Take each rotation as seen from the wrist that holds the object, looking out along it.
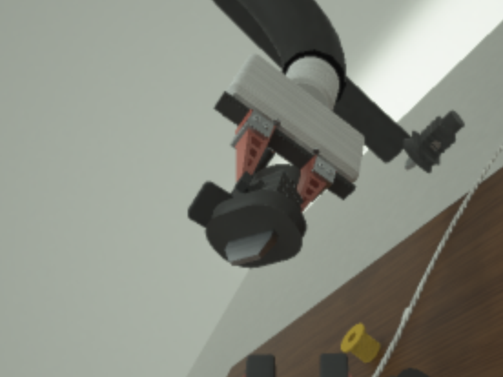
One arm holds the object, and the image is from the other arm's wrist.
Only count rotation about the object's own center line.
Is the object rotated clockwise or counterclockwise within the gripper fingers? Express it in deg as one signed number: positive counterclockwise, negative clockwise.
25
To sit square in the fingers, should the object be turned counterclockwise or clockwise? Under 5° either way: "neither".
clockwise
